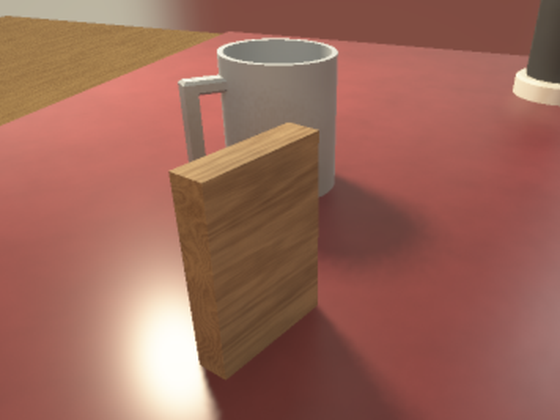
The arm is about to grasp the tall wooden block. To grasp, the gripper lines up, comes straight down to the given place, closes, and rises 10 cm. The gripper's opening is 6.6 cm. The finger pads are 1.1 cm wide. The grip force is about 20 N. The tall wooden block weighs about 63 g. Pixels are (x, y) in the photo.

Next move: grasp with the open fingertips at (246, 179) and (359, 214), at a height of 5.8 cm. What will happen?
It's held firmly, and lifts cleanly.
